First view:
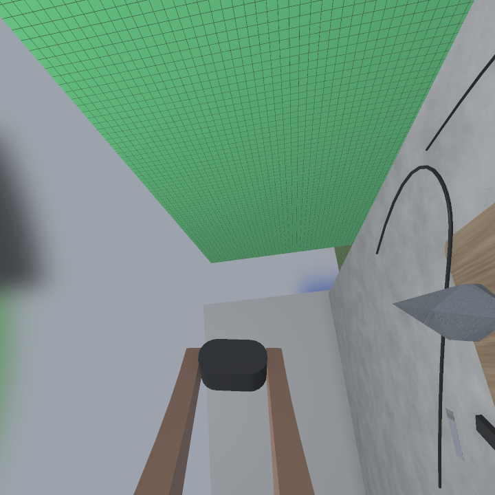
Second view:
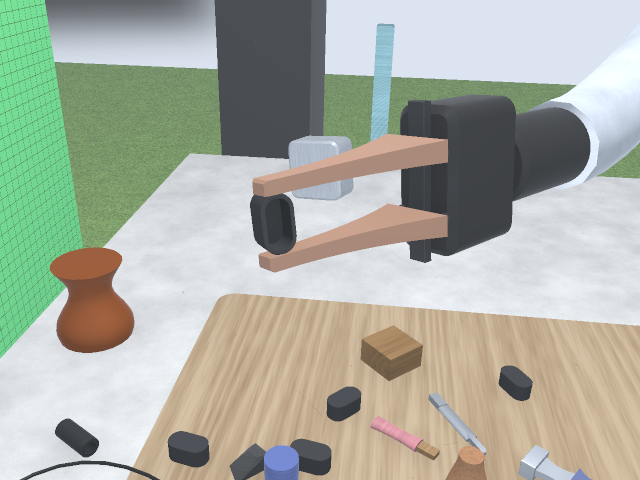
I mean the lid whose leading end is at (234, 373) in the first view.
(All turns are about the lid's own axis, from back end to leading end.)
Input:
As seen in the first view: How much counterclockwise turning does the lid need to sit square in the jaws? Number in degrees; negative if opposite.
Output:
2.7
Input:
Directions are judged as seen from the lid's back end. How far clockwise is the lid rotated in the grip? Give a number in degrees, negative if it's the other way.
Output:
2.7
